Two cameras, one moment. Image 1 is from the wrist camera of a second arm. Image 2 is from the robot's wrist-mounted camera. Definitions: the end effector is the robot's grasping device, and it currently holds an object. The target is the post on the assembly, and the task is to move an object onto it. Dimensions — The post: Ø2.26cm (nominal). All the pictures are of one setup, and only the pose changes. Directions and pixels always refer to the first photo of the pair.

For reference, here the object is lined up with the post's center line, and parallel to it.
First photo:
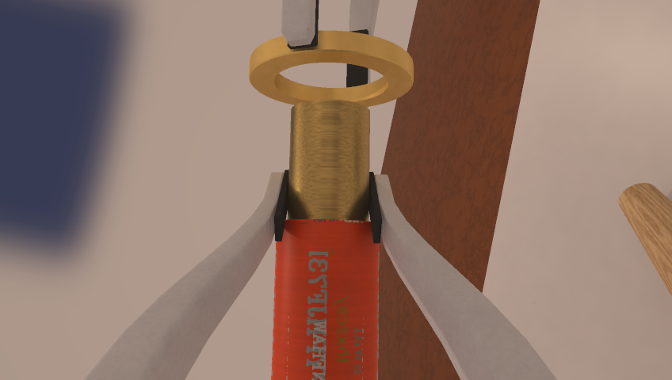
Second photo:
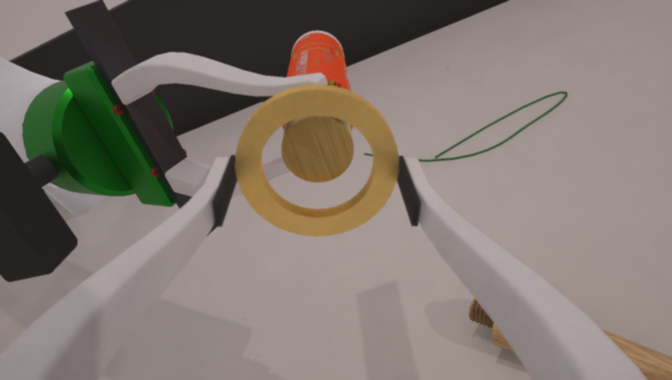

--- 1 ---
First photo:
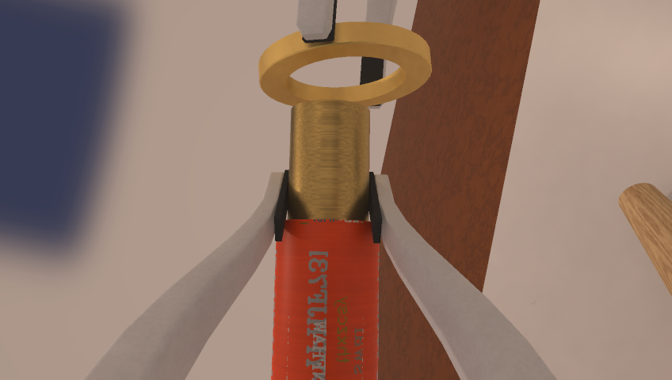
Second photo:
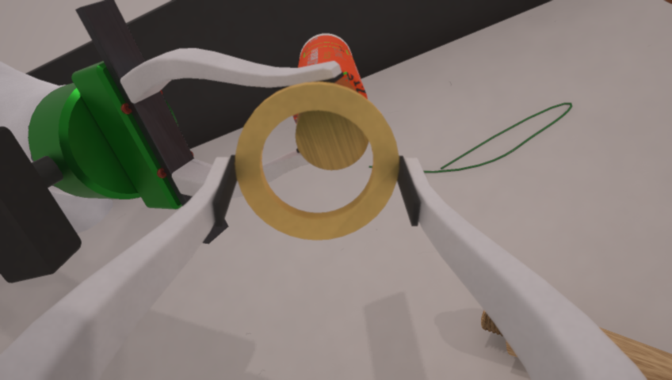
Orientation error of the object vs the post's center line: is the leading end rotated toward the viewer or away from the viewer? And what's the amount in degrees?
Toward, 1 degree
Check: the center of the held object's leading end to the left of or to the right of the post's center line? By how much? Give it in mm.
Right, 4 mm
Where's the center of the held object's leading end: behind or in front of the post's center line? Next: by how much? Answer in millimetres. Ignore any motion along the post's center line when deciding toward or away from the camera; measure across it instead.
In front, 6 mm
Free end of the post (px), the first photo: (330, 112)
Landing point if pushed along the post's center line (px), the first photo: (345, 105)

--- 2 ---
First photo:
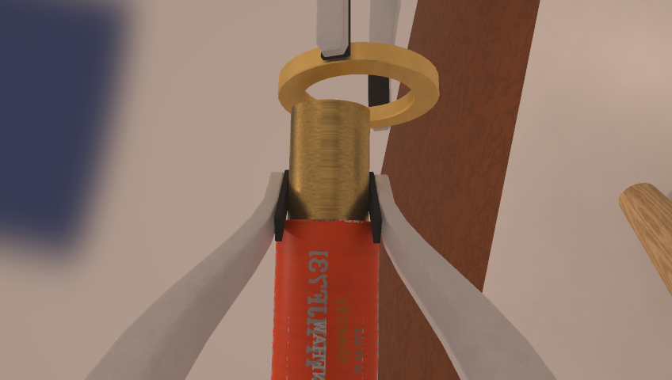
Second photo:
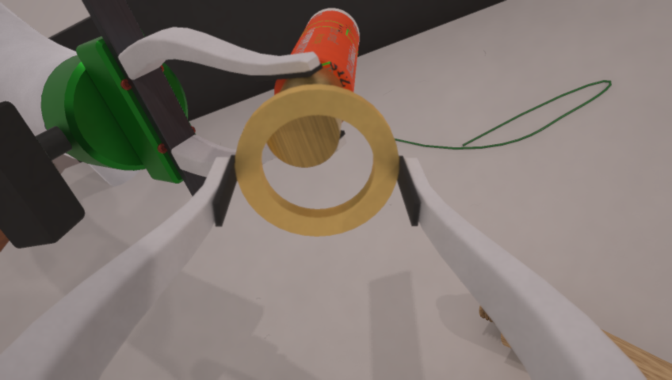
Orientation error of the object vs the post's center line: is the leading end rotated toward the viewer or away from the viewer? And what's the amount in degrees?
Toward, 6 degrees
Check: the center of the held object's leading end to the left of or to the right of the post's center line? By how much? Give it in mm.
Right, 8 mm
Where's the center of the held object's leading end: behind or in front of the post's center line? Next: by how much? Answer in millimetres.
Behind, 3 mm
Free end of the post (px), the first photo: (330, 112)
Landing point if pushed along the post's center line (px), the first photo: (357, 115)

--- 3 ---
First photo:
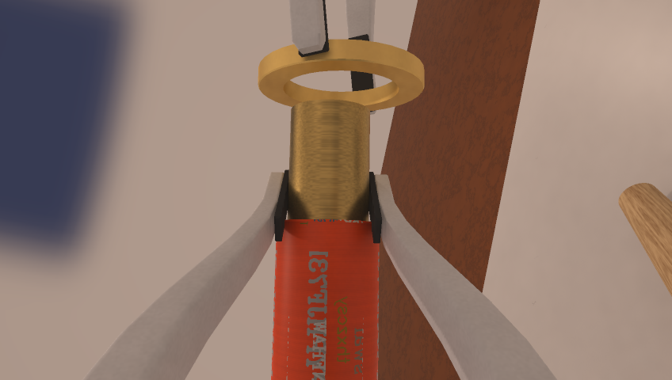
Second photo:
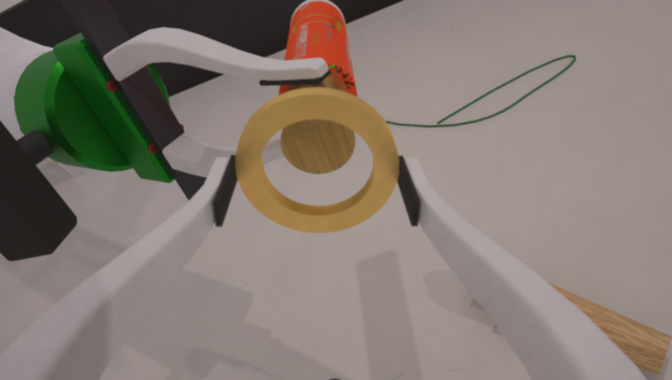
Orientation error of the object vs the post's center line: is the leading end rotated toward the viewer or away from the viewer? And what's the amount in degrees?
Away, 2 degrees
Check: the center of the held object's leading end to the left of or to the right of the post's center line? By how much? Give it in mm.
Right, 3 mm
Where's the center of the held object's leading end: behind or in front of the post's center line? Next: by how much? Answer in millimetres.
In front, 1 mm
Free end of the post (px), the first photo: (330, 112)
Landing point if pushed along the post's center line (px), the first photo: (340, 111)

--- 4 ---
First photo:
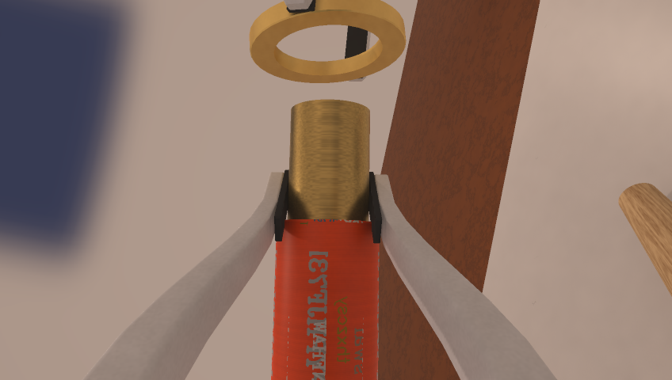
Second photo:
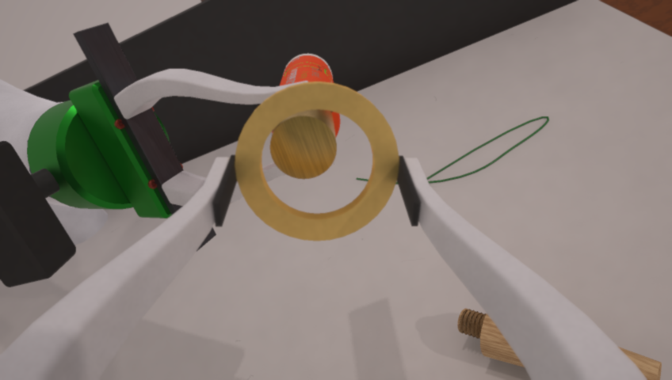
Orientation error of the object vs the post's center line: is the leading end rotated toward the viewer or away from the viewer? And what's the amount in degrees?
Toward, 2 degrees
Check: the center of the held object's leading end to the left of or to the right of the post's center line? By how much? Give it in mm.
Left, 1 mm
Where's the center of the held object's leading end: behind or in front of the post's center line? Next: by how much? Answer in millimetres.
Behind, 5 mm
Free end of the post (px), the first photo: (330, 112)
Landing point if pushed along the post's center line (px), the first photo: (326, 117)
